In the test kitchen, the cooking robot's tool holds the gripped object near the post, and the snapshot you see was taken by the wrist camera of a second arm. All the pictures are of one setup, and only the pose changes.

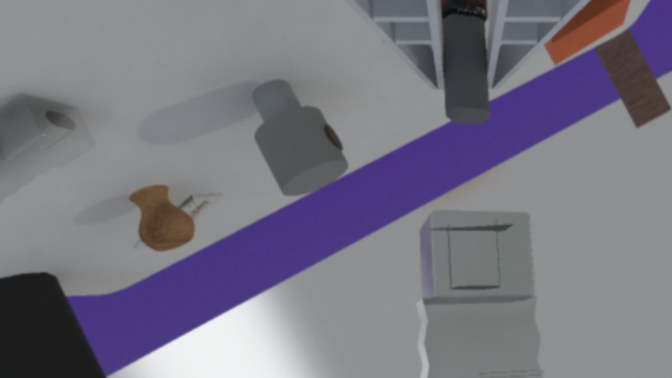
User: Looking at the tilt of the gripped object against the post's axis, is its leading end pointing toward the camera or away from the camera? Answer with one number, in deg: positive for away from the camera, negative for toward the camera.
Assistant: 0
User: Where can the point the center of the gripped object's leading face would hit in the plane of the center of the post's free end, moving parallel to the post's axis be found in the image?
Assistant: (467, 120)
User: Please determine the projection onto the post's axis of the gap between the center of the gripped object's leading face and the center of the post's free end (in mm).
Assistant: 25.3

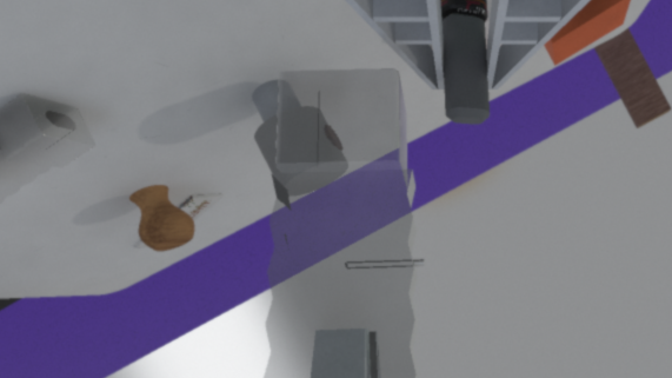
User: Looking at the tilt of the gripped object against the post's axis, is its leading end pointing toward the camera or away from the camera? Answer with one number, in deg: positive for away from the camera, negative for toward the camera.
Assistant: 1
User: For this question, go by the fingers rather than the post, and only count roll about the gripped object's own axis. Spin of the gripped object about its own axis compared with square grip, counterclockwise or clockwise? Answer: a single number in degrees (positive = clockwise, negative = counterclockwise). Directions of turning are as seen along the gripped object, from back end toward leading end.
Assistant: -1
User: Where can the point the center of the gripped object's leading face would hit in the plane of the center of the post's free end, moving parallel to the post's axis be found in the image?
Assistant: (347, 81)
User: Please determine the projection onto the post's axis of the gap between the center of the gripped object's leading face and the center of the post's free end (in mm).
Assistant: 2.8

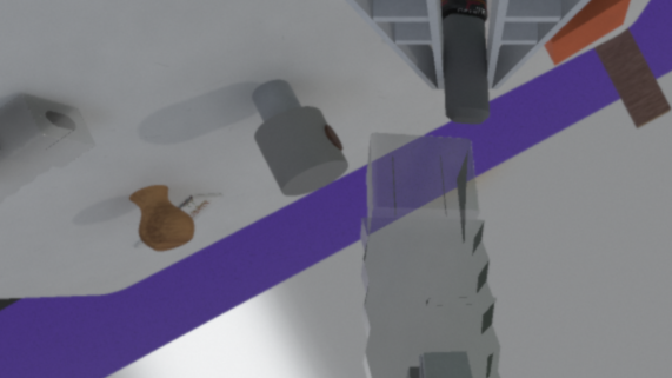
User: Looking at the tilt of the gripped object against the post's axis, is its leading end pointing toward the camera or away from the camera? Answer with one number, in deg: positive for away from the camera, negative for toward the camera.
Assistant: 12
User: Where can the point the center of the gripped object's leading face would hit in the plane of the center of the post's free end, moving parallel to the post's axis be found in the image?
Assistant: (415, 118)
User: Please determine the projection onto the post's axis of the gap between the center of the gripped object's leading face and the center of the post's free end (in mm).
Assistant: 10.2

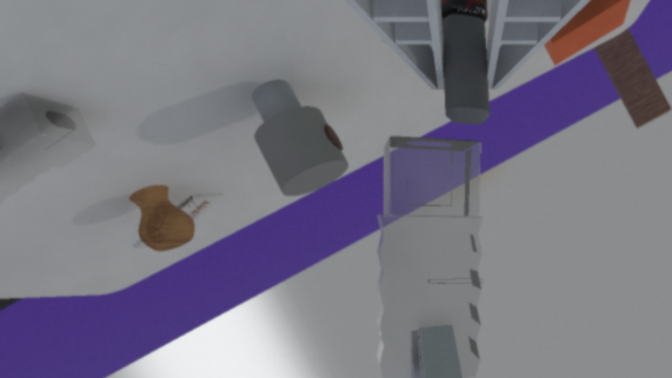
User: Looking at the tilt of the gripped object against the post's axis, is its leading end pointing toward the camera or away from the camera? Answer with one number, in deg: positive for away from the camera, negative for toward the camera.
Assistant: -15
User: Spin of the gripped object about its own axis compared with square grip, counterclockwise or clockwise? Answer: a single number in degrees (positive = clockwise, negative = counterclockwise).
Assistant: 0
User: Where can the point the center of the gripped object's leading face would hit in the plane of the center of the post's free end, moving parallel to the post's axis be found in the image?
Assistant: (430, 135)
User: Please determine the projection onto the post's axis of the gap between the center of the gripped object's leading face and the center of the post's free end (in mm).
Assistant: 2.4
